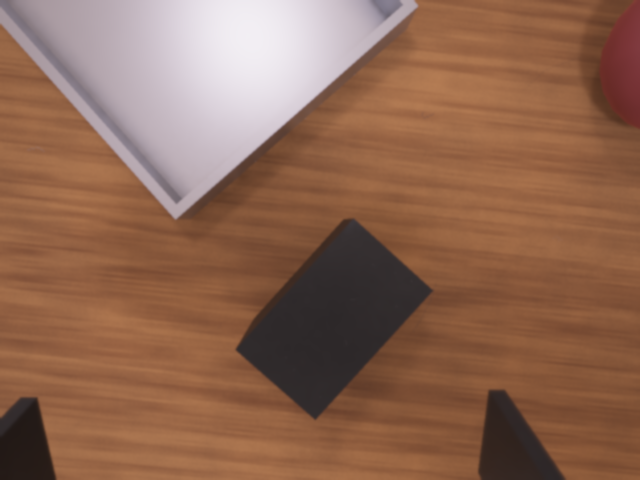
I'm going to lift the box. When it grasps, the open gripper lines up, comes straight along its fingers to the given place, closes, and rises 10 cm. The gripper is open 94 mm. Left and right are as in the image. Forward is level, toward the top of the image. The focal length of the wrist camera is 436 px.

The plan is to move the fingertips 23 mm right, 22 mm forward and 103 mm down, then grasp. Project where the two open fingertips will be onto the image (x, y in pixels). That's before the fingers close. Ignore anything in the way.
[235, 277] and [443, 275]

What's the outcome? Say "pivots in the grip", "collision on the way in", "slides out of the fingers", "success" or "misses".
success
